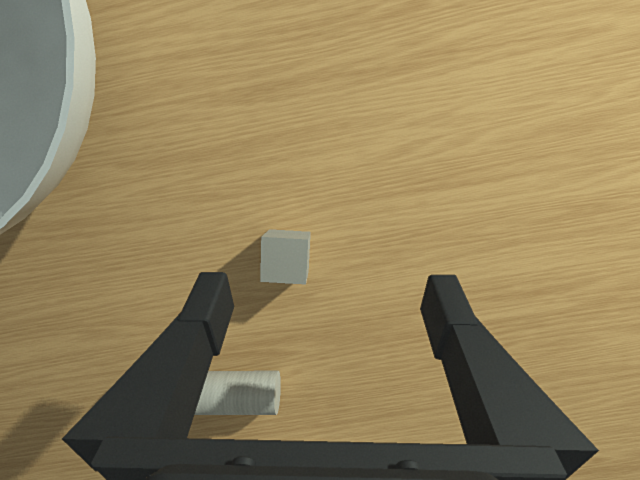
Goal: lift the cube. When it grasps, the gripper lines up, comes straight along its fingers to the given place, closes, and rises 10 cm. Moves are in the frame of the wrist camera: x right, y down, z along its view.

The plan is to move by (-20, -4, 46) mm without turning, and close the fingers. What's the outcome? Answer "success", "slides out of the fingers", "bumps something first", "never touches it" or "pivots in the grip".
success
